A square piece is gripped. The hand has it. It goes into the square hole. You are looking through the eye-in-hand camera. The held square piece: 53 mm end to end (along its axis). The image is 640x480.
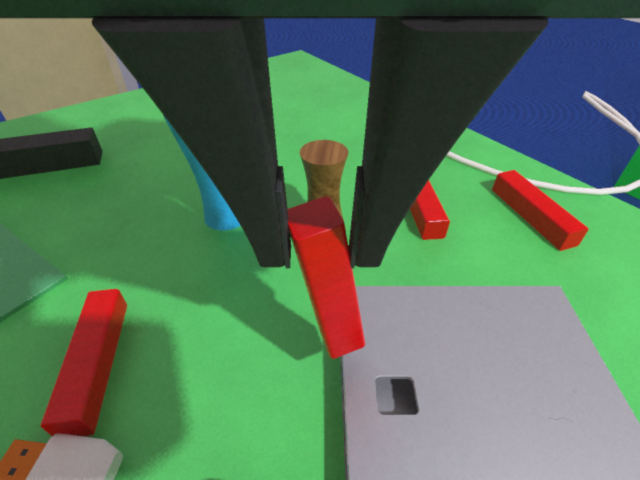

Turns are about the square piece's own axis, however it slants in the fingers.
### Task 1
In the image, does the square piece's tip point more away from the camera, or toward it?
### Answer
Away

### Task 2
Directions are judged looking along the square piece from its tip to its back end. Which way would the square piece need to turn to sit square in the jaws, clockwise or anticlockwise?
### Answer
Anticlockwise
